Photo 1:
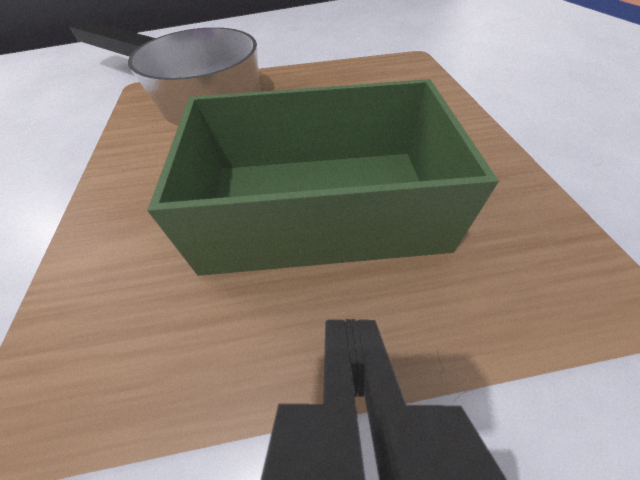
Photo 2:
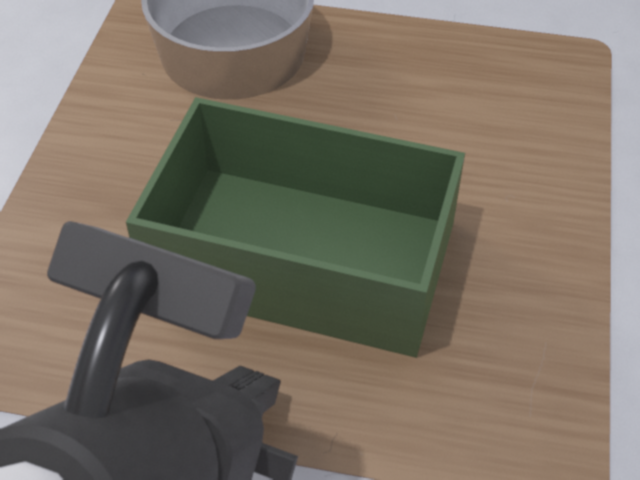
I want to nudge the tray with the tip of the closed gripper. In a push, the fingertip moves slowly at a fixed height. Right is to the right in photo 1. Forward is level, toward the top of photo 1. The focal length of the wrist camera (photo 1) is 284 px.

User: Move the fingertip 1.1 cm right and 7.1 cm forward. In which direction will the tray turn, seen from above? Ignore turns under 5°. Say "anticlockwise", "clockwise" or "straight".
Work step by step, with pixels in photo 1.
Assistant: The push goes from [350, 332] to [360, 218].
In photo 1, it goes mostly up.
The center of mass is at [319, 181]. Projected to the push's height, it's at [319, 190].
The push's line passes right of the center of mass.
Pushing up, right of the center of mass, turns it counterclockwise.
Answer: anticlockwise

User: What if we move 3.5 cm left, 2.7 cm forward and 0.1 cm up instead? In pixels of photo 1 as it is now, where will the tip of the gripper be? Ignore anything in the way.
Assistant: [279, 281]

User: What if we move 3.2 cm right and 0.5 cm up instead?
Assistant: [422, 327]

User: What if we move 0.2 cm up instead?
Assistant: [349, 331]

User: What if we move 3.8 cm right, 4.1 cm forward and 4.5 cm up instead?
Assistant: [438, 201]

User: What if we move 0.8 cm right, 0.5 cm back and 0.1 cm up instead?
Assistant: [368, 342]
